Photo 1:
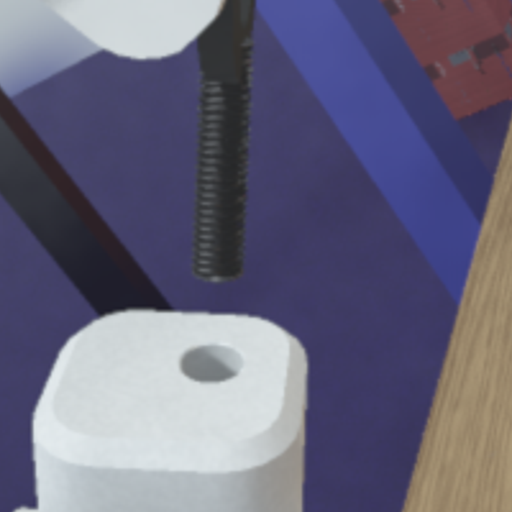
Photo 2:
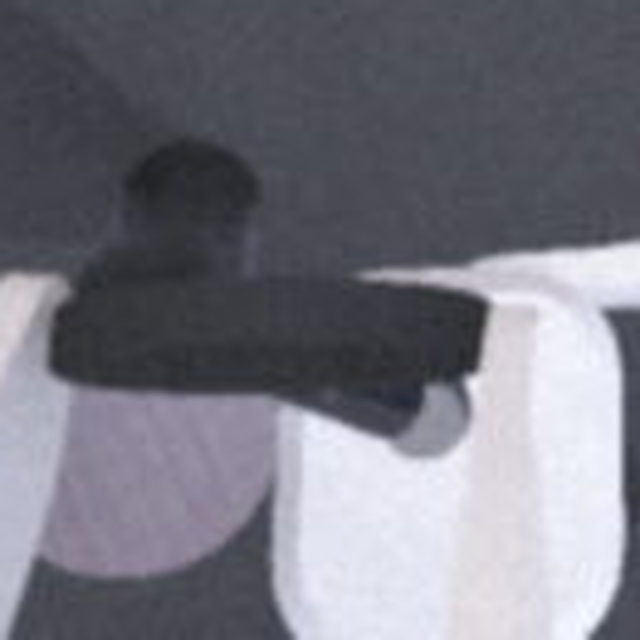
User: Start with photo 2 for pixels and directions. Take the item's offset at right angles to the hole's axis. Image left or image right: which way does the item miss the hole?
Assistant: Image left
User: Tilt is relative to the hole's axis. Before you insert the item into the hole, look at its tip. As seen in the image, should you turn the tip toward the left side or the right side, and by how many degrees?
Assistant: The left side, 11 degrees
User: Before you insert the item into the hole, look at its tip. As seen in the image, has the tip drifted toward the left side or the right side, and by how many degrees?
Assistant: The right side, 11 degrees
